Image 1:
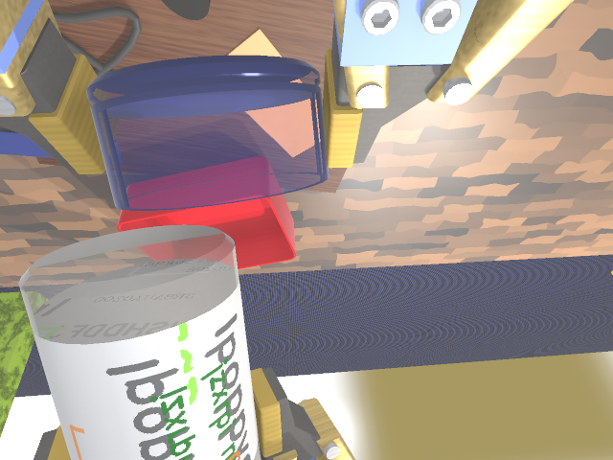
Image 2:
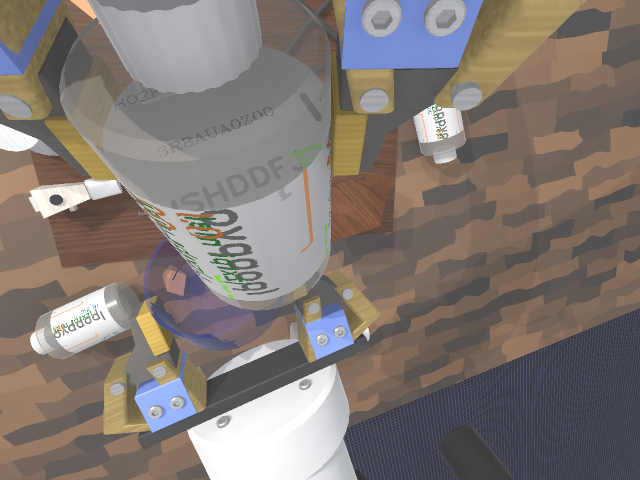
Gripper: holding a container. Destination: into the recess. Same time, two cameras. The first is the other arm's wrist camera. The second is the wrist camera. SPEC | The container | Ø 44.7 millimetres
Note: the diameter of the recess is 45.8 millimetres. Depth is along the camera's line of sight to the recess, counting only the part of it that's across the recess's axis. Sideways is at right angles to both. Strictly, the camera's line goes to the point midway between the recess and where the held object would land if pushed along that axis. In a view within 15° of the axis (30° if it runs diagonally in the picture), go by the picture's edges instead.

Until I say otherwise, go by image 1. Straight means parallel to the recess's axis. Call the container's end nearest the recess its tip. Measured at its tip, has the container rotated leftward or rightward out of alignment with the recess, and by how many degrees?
Rightward, 2°
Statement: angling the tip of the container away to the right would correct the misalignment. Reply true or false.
false
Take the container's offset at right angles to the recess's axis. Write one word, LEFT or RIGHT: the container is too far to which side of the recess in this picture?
LEFT
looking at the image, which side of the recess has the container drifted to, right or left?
left
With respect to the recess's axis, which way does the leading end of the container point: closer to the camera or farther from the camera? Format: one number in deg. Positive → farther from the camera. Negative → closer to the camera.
-1
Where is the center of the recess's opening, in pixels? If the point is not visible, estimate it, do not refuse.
(227, 187)
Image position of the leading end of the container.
(136, 247)
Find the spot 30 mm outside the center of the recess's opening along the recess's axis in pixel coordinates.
(246, 300)
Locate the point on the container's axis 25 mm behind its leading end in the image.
(155, 341)
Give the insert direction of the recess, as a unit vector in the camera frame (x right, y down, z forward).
[-0.11, -0.96, -0.26]
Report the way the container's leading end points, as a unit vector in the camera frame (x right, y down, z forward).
[-0.06, -0.96, -0.26]
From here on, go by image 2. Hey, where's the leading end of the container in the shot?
(265, 248)
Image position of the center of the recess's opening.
(209, 271)
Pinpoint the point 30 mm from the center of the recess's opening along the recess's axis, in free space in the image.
(175, 233)
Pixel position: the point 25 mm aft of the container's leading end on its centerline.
(251, 208)
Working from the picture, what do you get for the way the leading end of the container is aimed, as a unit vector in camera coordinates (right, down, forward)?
[0.02, 0.46, 0.89]
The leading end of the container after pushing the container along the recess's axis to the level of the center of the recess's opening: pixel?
(270, 260)
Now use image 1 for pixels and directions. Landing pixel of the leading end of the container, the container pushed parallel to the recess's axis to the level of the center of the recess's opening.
(125, 201)
